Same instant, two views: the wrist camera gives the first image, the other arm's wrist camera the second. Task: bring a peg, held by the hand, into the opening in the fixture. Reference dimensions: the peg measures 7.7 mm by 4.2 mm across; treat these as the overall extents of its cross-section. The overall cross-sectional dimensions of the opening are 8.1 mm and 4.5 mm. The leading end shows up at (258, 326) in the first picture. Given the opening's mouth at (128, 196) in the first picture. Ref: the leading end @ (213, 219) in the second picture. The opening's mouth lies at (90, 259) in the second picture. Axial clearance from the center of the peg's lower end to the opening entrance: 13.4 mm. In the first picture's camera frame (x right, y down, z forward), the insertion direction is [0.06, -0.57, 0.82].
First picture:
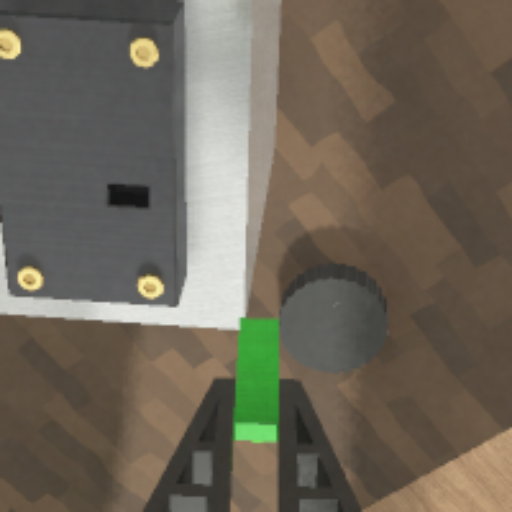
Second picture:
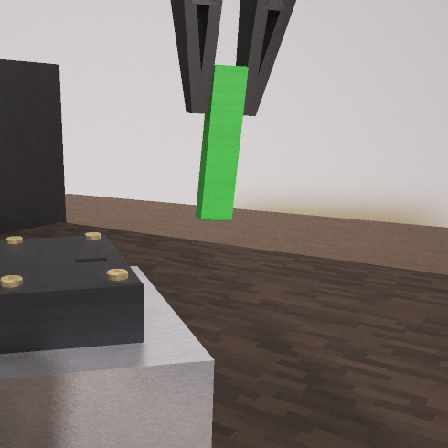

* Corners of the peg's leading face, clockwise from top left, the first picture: (239, 317), (278, 318), (277, 335), (239, 334)
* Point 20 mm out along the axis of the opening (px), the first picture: (109, 239)
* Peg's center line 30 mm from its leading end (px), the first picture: (256, 416)
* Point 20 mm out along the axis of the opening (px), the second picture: (88, 187)
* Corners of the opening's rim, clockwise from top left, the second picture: (75, 258), (104, 257), (106, 260), (77, 262)
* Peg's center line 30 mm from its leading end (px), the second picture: (226, 88)
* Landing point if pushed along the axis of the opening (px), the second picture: (211, 272)
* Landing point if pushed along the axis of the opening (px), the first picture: (263, 294)

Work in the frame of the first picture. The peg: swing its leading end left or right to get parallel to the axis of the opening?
Right

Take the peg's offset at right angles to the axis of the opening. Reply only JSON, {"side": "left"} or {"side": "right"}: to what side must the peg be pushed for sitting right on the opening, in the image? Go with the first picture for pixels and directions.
{"side": "left"}

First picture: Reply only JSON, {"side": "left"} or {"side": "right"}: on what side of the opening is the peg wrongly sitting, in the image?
{"side": "right"}

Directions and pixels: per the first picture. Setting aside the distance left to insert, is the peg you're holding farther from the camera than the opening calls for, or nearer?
Farther

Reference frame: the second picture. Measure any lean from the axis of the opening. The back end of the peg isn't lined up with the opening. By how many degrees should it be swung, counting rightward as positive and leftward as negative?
-3.8°

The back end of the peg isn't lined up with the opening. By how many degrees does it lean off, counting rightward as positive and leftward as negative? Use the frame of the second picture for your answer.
+3.8°
